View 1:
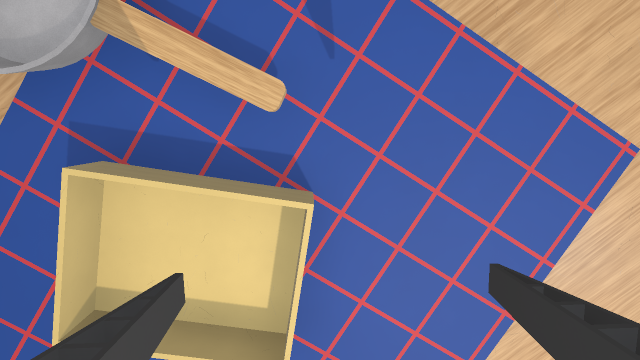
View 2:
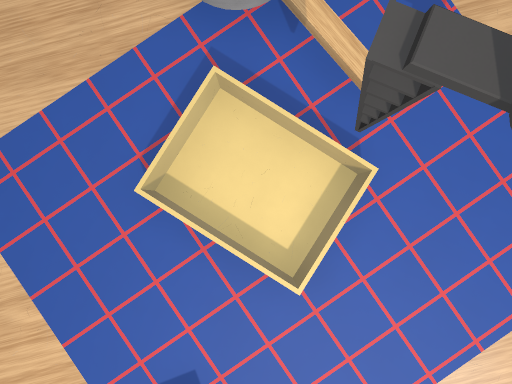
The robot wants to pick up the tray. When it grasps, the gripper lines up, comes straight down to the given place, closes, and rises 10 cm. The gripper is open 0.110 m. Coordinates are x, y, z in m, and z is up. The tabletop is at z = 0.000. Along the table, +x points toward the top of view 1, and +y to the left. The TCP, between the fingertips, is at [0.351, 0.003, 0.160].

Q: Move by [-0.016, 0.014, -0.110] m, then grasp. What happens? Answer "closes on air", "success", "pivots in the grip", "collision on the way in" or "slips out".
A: closes on air

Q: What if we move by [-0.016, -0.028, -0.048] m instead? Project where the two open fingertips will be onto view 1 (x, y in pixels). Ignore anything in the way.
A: [275, 275] and [494, 268]

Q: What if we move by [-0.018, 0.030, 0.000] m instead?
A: [103, 336] and [406, 325]
